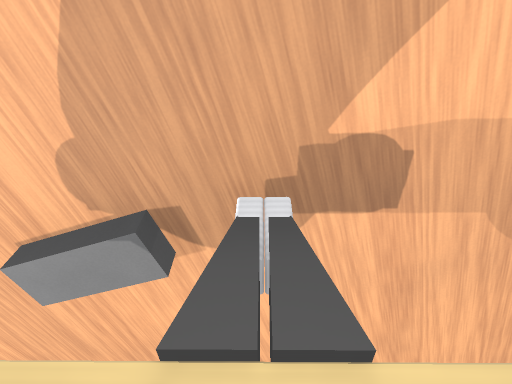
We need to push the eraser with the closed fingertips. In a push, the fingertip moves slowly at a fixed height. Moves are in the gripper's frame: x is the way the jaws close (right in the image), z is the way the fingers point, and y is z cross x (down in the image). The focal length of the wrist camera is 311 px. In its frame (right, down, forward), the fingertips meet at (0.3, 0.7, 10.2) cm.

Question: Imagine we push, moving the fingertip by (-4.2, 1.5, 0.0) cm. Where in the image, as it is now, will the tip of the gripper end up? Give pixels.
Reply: (147, 247)

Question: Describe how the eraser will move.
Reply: It slides along with almost no turn.

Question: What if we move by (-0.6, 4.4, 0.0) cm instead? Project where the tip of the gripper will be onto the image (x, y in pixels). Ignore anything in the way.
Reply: (248, 299)

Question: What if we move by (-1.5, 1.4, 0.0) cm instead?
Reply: (220, 245)
